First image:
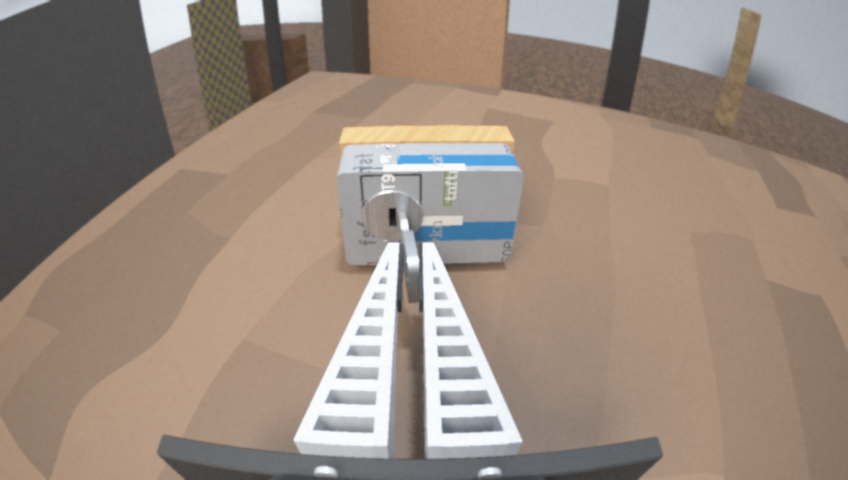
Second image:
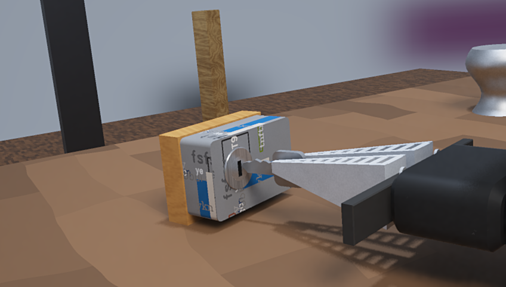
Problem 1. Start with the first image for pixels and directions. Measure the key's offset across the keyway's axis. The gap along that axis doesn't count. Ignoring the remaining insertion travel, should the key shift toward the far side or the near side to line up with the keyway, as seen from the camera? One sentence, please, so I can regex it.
It should shift toward the far side.

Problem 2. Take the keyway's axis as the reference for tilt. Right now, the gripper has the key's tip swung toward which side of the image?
Left

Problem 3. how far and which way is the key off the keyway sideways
3.7 mm right
